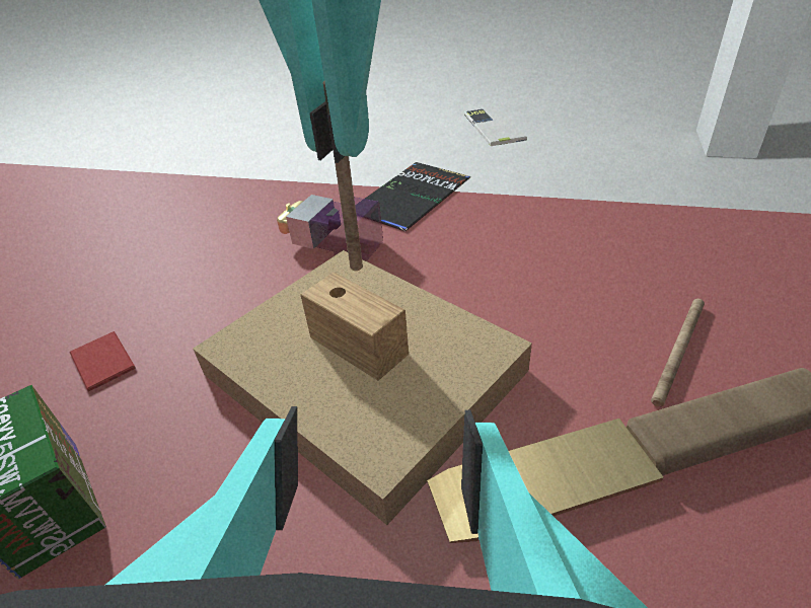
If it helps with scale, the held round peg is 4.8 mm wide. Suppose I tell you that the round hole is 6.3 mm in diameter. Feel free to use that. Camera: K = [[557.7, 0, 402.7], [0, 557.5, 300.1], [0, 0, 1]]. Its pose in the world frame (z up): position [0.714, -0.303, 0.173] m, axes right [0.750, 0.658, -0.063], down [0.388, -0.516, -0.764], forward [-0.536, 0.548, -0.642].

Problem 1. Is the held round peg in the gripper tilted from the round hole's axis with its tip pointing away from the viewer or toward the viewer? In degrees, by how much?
toward, 0.2 degrees
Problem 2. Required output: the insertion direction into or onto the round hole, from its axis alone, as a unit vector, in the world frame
[0.00, 0.00, -1.00]
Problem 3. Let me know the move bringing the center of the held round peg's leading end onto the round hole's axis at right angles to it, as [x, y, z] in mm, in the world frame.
[-7.6, -4.8, 0.0]
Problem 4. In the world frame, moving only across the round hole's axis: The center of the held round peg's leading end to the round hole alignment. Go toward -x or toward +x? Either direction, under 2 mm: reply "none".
-x
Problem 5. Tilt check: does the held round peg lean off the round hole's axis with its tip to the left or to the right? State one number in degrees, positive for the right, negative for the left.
-0.4
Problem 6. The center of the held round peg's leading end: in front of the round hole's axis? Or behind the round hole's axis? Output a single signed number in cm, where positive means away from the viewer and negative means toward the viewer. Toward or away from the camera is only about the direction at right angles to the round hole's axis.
-0.30
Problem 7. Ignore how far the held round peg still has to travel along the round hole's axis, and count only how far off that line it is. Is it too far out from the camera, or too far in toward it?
Too far in toward the camera, 3.0 mm.
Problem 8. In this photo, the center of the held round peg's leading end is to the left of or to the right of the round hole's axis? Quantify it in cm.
right, 0.85 cm
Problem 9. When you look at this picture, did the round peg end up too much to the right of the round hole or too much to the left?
right
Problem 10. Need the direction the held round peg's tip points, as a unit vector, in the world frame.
[0.00, -0.01, -1.00]
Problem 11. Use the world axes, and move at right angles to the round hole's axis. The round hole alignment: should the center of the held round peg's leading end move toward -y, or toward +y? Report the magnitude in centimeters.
-y, 0.48 cm
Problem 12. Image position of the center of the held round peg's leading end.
(356, 268)
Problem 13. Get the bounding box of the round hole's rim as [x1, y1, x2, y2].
[329, 287, 345, 297]
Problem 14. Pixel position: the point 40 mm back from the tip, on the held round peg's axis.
(342, 168)
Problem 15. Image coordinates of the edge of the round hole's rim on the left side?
(329, 293)
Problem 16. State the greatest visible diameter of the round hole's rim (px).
17 px
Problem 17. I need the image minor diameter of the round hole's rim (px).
10 px
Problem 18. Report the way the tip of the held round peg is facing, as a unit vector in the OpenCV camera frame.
[0.06, 0.77, 0.64]
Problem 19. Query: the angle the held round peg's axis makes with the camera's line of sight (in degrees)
54.0 degrees
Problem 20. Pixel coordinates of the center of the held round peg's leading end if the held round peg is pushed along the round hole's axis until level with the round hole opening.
(360, 293)
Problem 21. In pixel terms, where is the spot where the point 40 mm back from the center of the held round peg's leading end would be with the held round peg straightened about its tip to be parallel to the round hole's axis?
(342, 168)
